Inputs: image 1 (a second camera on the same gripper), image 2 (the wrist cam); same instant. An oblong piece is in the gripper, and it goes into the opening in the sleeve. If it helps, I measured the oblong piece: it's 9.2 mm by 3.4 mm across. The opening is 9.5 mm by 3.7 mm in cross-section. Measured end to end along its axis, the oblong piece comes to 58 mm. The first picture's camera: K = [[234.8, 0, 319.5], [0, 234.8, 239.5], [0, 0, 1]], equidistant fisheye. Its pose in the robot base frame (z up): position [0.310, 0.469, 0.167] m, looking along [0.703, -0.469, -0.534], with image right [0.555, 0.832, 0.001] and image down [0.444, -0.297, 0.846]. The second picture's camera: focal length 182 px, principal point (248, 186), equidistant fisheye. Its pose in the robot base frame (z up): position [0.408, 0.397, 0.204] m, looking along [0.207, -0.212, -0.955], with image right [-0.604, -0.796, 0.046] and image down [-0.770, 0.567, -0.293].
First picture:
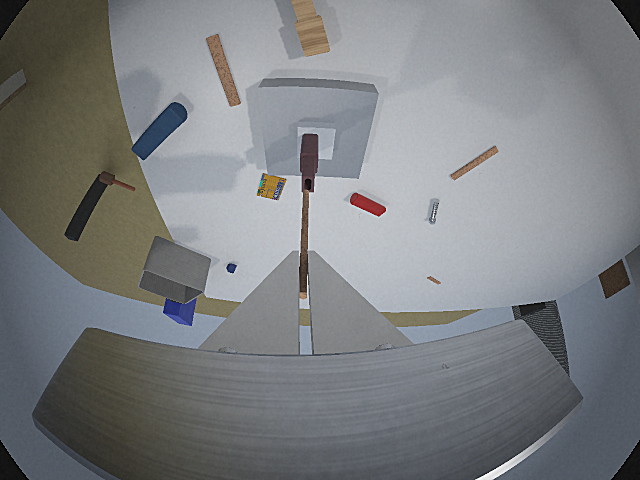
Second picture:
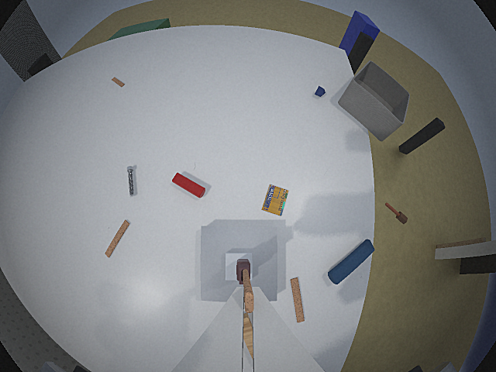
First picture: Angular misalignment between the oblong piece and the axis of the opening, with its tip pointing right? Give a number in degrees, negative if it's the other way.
0
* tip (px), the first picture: (306, 194)
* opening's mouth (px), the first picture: (307, 185)
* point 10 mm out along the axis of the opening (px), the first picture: (307, 197)
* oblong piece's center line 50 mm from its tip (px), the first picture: (303, 278)
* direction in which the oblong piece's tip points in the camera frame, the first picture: [-0.01, -0.85, 0.53]
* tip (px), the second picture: (245, 275)
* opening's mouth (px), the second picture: (244, 275)
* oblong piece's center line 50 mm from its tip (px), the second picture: (248, 296)
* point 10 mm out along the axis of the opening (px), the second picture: (244, 278)
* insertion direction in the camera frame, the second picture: [-0.05, 0.29, 0.96]
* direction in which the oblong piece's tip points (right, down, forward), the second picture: [-0.04, 0.29, 0.96]
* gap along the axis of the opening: 6.2 mm
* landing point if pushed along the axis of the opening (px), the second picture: (245, 273)
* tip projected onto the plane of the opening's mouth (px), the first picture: (306, 187)

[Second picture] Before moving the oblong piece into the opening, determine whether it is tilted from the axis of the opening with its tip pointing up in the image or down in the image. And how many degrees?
0°

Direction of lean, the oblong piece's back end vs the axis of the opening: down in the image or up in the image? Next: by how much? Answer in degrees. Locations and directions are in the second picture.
0°
